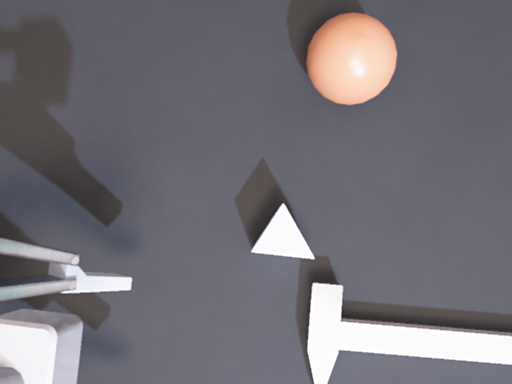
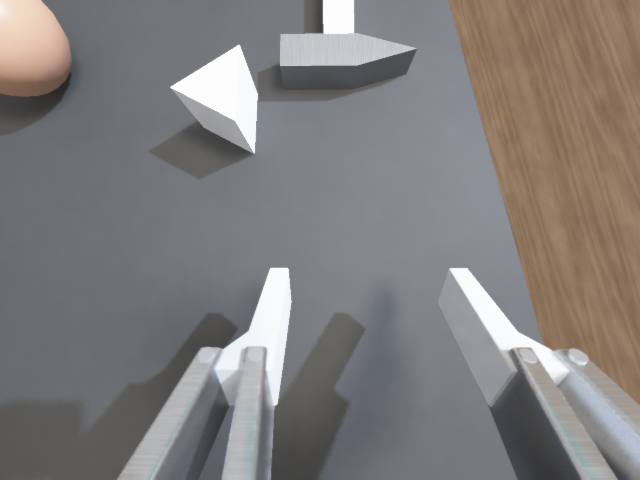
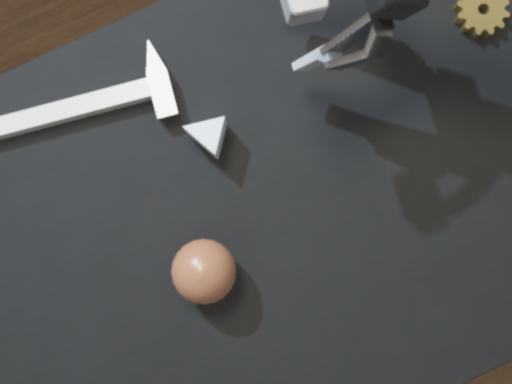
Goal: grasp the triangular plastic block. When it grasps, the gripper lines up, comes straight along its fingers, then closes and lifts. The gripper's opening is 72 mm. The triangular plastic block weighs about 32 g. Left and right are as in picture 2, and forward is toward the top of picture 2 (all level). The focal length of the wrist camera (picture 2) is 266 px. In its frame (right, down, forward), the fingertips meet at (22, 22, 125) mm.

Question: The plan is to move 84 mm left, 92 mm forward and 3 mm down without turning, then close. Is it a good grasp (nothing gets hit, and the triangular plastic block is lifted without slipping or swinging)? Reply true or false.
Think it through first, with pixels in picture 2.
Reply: Open fingertips: (132, 108) and (269, 108)
Their height above the table: 48 mm
Way in: clear.
Between the pads: nothing. They close 2 mm short of it.
Answer: false

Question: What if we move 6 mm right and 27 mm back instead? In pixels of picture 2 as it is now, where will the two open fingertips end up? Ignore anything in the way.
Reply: (302, 345) and (459, 346)

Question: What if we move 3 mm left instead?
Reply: (284, 286) and (437, 286)

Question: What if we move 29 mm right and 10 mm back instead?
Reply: (351, 307) and (506, 307)

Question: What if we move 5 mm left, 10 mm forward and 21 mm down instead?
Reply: (286, 264) and (416, 265)

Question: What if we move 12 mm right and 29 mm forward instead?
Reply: (315, 226) and (465, 226)

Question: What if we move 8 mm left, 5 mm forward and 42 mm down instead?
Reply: (285, 273) and (400, 273)
